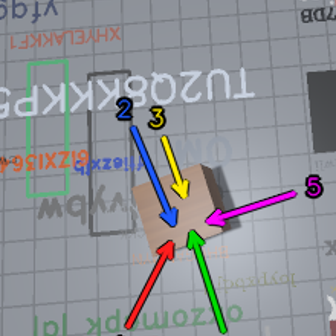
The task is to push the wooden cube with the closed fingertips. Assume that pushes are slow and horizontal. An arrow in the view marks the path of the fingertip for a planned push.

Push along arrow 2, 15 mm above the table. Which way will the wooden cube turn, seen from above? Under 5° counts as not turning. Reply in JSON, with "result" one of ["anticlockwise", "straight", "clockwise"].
{"result": "anticlockwise"}
